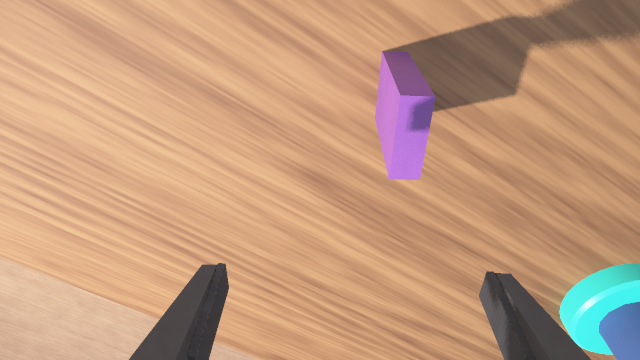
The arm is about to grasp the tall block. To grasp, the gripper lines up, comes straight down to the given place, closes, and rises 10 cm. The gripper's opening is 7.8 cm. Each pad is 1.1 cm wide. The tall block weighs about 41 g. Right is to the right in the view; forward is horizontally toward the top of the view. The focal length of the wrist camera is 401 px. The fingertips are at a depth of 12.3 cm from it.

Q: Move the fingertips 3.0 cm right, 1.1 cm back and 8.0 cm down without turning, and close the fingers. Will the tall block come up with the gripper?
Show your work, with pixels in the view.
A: Open fingertips: (327, 172) and (486, 176)
Their height above the table: 6.8 cm
Way in: clear.
The fingers overlap it by 0.5 cm from their tips.
Width at the pads: 1.4 cm
Once gripped, the pads press on it head-on.
Weight: about 41 g
Center of mass: (399, 109), 1.9 cm horizontally from the middle of where it's gripped
The pads can hold that.
Answer: Yes

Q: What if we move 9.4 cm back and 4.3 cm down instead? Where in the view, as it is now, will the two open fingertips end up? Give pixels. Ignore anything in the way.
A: (267, 345) and (417, 350)

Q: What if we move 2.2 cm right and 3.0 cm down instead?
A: (305, 216) and (516, 222)

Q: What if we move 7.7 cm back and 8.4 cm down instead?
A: (275, 264) and (408, 268)

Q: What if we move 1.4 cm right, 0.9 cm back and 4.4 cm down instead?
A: (287, 214) and (477, 220)

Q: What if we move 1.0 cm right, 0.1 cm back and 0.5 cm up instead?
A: (258, 289) and (521, 297)

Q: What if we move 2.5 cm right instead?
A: (307, 276) and (563, 284)

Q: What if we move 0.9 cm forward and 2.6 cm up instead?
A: (199, 328) and (525, 339)

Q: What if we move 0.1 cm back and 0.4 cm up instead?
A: (225, 287) and (485, 295)
